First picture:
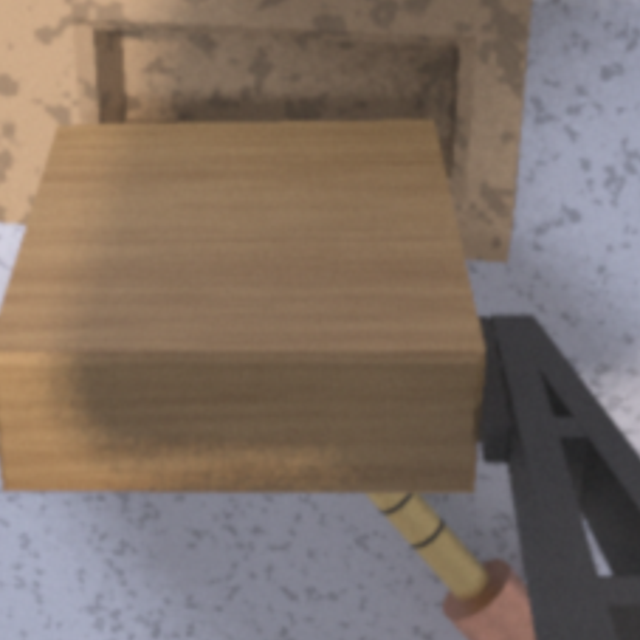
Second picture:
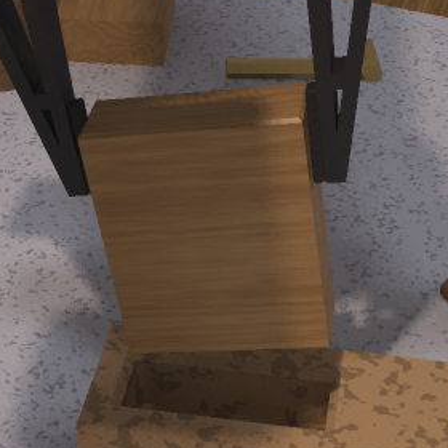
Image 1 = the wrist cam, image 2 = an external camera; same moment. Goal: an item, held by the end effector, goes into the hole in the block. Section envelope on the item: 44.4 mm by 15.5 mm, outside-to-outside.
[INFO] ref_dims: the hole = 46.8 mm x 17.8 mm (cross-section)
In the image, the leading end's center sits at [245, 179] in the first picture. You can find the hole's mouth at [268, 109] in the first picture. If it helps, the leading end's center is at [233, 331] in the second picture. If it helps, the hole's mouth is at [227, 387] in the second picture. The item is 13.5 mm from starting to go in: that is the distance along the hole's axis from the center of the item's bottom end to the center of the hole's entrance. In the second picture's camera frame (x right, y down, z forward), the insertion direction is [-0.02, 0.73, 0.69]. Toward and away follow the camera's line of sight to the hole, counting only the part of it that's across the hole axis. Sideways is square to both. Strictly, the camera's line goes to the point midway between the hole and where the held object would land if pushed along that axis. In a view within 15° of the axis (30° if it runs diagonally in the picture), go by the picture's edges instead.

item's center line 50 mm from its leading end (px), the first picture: [235, 403]
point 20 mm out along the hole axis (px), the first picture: [235, 176]
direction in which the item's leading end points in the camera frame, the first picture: [0.06, -0.51, 0.86]
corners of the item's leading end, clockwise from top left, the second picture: [147, 316], [331, 309], [326, 347], [135, 354]
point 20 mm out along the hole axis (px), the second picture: [231, 317]
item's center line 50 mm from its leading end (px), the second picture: [197, 128]
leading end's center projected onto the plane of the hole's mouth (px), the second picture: [231, 378]
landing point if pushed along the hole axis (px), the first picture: [266, 135]
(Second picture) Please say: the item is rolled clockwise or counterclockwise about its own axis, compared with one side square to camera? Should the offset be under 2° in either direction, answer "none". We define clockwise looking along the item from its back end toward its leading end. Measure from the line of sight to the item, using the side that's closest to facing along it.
clockwise
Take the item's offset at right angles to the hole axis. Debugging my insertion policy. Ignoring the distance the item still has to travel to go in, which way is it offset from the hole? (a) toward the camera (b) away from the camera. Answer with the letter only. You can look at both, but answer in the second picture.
b
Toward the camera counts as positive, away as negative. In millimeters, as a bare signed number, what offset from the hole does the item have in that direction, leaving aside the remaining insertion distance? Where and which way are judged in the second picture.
-3.5
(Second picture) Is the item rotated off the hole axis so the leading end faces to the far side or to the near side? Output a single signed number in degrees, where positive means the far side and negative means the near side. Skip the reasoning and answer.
-1
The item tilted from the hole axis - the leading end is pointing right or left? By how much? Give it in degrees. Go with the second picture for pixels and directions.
right, 11°
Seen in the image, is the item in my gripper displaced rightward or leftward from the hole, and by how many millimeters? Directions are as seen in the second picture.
Rightward, 0.7 mm
